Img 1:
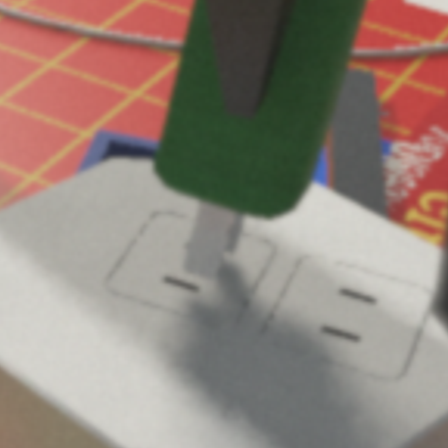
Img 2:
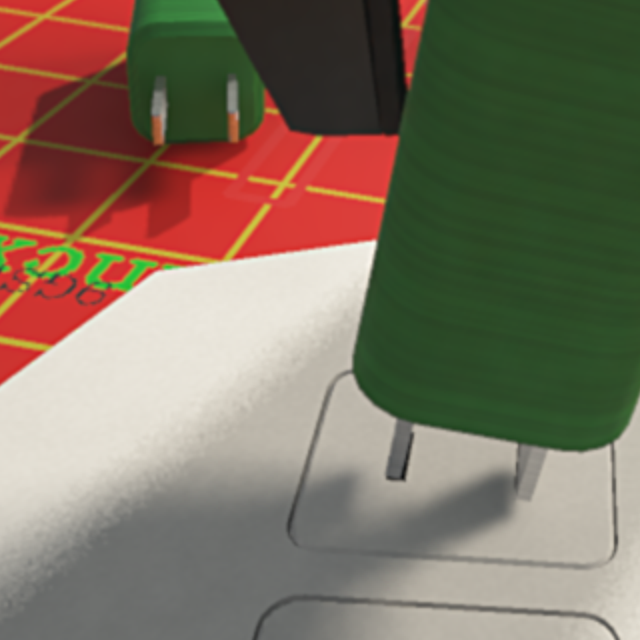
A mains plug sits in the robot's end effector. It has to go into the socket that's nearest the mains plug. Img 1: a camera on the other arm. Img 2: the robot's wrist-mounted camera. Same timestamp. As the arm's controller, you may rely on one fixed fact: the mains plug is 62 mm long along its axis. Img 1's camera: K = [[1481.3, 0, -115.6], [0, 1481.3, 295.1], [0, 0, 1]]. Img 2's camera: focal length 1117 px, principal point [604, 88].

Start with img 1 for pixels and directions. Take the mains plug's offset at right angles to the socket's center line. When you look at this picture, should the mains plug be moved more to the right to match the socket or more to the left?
left
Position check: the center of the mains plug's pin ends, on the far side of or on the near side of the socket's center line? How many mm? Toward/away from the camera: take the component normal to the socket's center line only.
1 mm to the near side
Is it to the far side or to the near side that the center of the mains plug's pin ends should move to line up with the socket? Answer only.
Far side
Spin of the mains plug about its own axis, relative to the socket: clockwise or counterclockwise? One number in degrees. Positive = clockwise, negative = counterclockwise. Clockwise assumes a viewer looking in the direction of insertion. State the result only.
0
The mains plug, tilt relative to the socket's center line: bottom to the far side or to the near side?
Near side
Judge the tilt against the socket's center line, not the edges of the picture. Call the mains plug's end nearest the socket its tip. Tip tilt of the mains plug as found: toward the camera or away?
As found, the tip is tilted 8° toward the camera.
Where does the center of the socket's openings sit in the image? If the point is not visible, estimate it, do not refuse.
[192, 266]
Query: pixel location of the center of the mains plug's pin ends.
[209, 261]
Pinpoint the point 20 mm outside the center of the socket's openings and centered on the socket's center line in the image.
[209, 174]
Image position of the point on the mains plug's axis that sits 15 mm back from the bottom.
[229, 189]
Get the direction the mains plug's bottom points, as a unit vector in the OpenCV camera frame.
[-0.13, 0.86, 0.50]
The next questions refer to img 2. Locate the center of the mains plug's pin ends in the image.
[460, 466]
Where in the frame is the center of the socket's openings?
[463, 459]
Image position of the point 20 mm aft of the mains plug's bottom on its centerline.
[505, 311]
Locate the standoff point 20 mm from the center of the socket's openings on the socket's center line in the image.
[475, 300]
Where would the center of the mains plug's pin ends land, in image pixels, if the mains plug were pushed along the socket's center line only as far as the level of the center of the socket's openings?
[459, 481]
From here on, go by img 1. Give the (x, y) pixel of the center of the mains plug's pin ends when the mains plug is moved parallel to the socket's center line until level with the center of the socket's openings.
[207, 271]
